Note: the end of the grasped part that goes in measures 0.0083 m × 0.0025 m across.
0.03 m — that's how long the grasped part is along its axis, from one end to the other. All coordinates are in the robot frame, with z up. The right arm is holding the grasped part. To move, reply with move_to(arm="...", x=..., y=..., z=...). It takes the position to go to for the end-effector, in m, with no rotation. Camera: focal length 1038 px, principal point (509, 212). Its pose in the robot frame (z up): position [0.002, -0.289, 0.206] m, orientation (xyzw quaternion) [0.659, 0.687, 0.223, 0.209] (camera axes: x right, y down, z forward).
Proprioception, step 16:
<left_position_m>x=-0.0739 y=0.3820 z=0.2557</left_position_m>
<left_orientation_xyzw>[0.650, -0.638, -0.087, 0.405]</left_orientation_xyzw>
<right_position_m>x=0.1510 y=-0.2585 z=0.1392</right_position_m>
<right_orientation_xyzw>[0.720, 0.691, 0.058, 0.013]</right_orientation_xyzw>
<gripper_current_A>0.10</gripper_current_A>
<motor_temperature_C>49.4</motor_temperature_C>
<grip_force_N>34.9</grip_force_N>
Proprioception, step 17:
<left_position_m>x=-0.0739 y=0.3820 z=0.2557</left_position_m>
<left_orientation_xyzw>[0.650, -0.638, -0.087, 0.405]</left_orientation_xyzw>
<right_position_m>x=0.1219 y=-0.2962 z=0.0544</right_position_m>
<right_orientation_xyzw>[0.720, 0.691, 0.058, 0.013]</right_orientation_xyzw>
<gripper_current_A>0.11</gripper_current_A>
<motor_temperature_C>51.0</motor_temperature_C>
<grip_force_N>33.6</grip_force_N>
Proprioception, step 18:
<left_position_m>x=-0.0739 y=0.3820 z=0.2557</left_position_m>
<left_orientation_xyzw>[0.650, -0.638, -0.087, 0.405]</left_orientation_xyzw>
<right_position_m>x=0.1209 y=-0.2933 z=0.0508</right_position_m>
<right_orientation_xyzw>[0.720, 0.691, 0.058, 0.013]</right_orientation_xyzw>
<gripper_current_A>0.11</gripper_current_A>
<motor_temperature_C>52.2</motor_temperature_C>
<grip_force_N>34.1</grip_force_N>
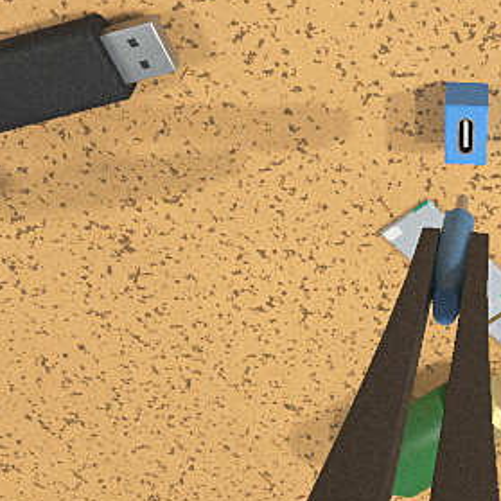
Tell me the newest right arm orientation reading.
[0.720, 0.691, 0.058, 0.013]
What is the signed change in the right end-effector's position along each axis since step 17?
x=-0.0010 y=0.0029 z=-0.0036
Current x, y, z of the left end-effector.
x=-0.0739 y=0.3820 z=0.2557
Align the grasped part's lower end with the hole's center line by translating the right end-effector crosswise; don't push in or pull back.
move_to(arm="right", x=0.1207, y=-0.2933, z=0.0508)
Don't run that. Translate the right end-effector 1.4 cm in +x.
move_to(arm="right", x=0.1349, y=-0.2933, z=0.0508)
